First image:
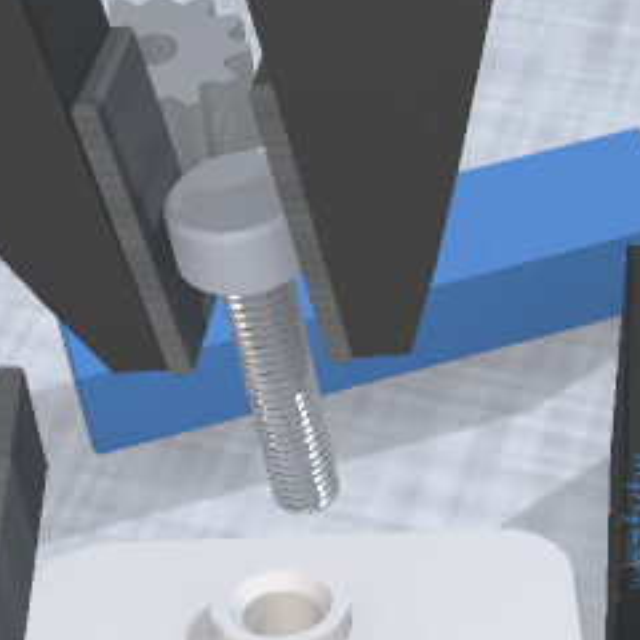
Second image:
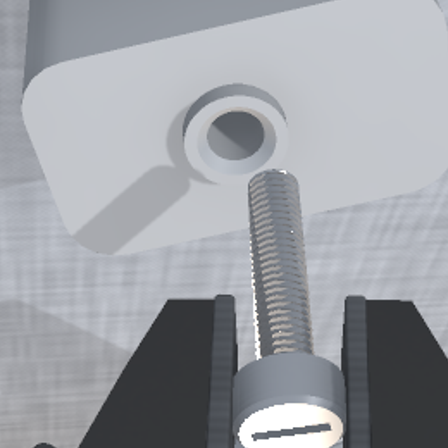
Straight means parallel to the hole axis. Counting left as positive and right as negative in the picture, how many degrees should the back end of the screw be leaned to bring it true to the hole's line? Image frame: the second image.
-5°
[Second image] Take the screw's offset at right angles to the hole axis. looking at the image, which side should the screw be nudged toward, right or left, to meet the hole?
left
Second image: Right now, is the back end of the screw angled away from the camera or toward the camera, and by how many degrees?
Away from the camera, 11 degrees
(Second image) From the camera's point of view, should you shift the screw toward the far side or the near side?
The far side
